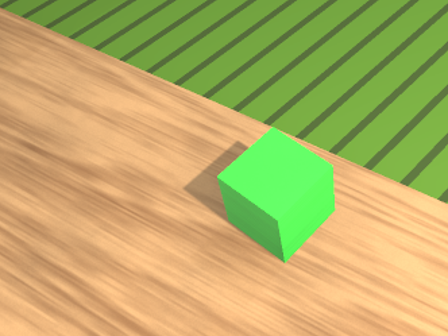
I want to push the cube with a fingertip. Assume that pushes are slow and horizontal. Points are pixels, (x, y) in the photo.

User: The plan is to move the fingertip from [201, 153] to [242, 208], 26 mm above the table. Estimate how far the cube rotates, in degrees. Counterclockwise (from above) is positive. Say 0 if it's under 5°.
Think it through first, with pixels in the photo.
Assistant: In the photo, it goes mostly down.
The center of mass is at [278, 194]. Projected to the push's height, it's at [277, 188].
The push's line passes left of the center of mass.
Pushing down, left of the center of mass, turns it counterclockwise.
Answer: 22
